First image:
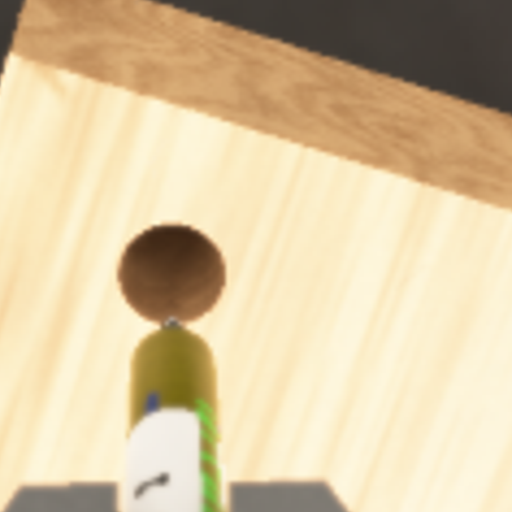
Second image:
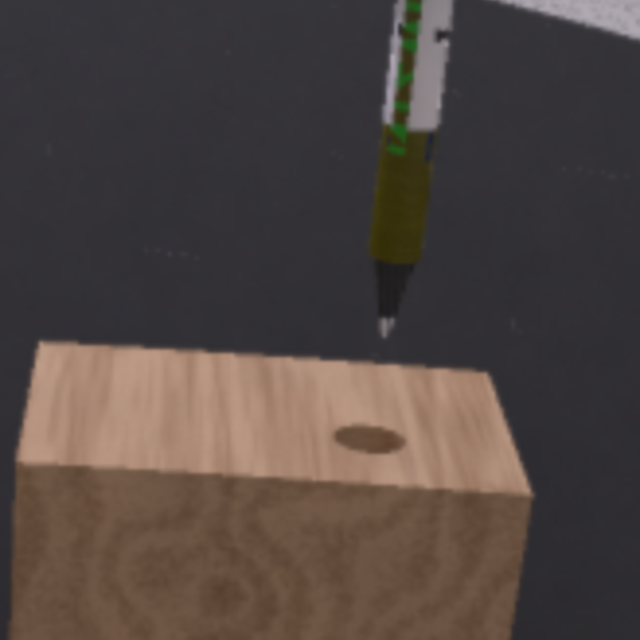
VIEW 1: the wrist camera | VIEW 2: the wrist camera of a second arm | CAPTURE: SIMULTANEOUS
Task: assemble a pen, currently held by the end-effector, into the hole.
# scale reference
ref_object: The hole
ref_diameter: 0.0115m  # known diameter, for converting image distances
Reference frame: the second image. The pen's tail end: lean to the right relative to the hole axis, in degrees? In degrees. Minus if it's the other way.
0
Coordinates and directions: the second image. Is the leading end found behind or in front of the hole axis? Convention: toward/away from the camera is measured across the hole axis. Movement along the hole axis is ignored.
in front
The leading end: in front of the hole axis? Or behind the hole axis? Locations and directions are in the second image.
in front
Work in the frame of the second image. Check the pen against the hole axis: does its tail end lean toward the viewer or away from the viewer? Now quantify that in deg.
1° toward
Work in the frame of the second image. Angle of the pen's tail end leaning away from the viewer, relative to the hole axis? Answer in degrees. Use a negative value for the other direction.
-1
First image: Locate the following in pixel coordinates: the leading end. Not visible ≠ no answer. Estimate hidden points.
[172, 321]
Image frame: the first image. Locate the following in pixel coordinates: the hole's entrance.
[171, 275]
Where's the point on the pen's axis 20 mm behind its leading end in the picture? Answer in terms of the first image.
[173, 394]
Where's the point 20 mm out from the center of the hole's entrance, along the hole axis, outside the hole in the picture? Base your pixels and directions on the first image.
[172, 341]
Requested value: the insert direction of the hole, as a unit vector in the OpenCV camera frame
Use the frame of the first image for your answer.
[-0.01, -0.33, 0.94]
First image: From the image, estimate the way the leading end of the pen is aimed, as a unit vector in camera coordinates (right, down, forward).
[-0.01, -0.31, 0.95]
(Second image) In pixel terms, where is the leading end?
[384, 336]
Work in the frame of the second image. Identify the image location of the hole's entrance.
[369, 439]
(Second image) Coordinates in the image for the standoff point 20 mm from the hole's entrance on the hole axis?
[383, 318]
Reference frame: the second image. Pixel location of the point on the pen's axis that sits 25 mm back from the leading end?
[403, 180]
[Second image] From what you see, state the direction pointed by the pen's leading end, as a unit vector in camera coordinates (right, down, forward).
[-0.09, 0.85, 0.52]
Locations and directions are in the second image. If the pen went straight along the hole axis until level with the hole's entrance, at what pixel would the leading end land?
[372, 442]
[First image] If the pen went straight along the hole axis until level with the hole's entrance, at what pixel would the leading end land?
[171, 264]
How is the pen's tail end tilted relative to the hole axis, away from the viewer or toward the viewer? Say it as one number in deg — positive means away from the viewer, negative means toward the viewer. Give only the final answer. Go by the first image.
-1
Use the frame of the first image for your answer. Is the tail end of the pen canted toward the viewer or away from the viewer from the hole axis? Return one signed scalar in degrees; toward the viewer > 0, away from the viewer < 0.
1
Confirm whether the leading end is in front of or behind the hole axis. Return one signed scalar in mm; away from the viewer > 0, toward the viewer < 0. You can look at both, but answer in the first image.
-1.2
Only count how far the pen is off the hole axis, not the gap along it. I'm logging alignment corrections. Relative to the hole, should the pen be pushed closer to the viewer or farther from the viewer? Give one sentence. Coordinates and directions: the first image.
It should be pushed farther from the viewer.
